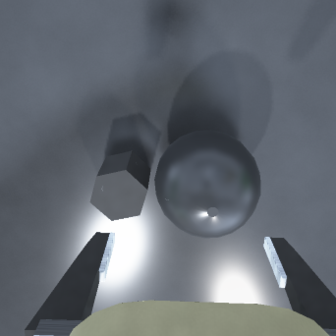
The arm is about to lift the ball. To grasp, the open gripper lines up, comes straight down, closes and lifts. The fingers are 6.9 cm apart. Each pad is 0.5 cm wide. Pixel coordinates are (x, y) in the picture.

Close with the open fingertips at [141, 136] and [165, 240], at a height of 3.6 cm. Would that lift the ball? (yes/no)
no
